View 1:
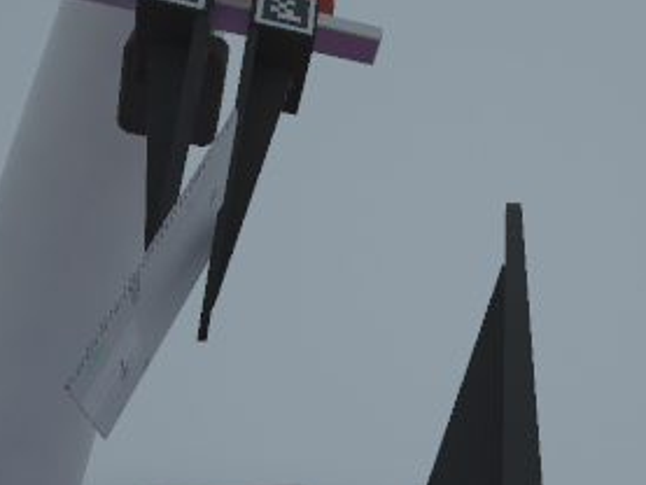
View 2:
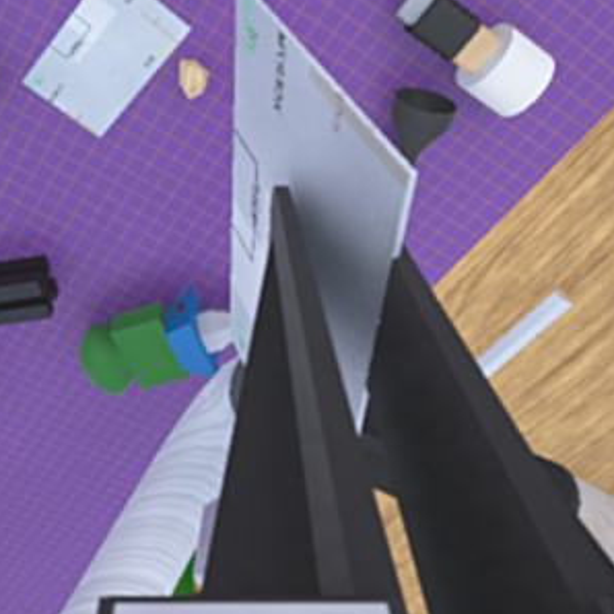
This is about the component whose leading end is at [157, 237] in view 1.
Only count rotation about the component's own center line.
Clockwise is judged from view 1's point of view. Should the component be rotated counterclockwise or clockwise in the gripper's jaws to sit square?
Counterclockwise

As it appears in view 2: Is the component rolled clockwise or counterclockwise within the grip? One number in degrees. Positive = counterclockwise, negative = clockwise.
19

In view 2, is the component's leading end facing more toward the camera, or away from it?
Away
